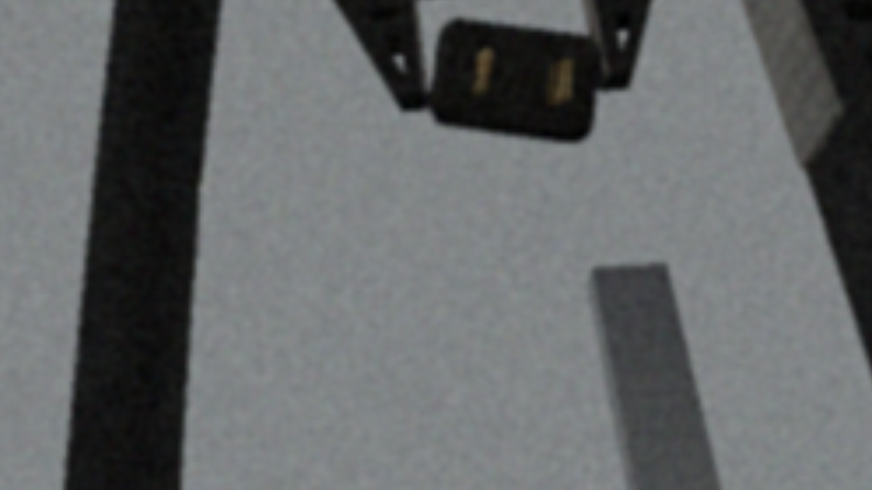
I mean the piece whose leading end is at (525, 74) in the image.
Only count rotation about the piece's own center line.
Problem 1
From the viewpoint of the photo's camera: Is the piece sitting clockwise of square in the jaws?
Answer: Yes
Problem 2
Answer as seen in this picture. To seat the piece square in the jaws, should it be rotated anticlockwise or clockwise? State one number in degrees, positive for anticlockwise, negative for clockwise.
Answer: +14
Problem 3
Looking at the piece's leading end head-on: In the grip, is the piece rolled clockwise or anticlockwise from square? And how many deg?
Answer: 14° clockwise
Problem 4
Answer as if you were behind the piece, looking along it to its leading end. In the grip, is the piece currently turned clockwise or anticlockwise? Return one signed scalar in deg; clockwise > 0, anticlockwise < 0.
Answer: -14
